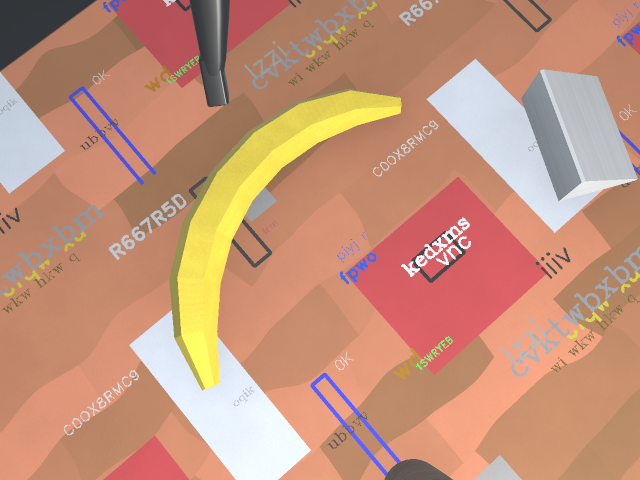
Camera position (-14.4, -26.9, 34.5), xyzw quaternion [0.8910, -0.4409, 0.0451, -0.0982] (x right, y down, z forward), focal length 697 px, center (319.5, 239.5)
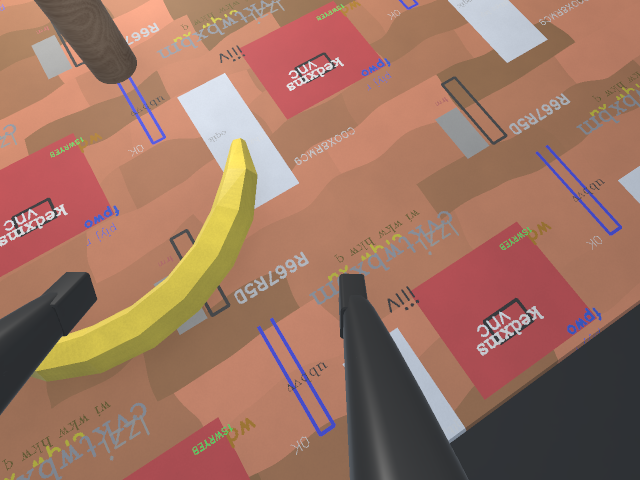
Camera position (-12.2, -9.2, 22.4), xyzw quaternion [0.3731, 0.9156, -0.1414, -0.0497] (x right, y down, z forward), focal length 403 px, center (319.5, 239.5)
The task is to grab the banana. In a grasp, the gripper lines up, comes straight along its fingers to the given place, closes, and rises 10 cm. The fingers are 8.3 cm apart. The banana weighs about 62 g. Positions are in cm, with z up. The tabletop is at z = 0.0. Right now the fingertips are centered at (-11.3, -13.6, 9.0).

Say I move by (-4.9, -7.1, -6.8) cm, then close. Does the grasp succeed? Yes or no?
No

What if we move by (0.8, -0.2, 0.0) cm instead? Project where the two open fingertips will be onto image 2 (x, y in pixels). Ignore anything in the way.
(72, 297) and (318, 299)

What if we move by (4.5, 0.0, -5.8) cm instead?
(83, 377) and (265, 379)

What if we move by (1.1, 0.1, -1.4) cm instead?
(93, 315) and (320, 317)

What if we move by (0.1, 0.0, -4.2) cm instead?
(145, 305) and (334, 306)

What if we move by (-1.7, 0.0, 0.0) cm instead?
(134, 252) and (373, 253)

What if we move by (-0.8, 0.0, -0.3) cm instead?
(118, 271) and (355, 272)

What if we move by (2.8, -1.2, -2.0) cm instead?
(44, 324) and (263, 326)
